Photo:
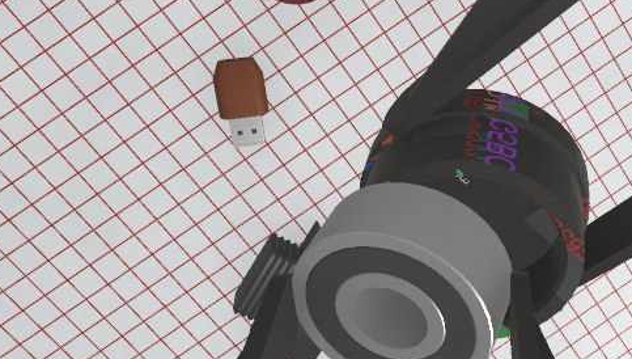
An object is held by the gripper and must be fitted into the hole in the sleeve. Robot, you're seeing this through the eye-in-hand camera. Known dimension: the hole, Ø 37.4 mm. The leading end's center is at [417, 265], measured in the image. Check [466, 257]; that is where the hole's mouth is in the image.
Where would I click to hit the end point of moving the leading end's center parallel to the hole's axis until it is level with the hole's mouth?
[421, 241]

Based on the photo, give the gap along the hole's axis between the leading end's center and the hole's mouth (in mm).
6.8

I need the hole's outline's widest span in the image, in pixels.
192

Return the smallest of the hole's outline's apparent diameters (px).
146

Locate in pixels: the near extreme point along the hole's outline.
[481, 180]

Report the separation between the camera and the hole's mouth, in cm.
16.2 cm

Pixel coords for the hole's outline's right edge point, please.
[561, 273]

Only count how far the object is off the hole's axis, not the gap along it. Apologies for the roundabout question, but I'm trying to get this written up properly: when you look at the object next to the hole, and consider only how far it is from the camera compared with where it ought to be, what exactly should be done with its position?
Move it farther from the camera

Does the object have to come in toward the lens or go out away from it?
out

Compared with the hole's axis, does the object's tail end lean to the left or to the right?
Left
